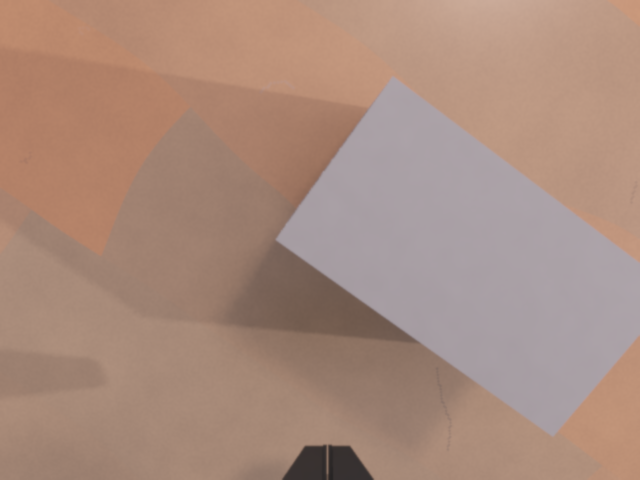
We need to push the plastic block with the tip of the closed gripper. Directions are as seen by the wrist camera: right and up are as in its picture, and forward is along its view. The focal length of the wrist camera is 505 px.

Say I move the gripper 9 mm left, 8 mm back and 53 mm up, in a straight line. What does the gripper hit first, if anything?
The plastic block

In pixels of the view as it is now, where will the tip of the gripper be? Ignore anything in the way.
(286, 213)

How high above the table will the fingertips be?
33 mm

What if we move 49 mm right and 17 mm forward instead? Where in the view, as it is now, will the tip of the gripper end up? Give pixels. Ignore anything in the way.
(519, 427)
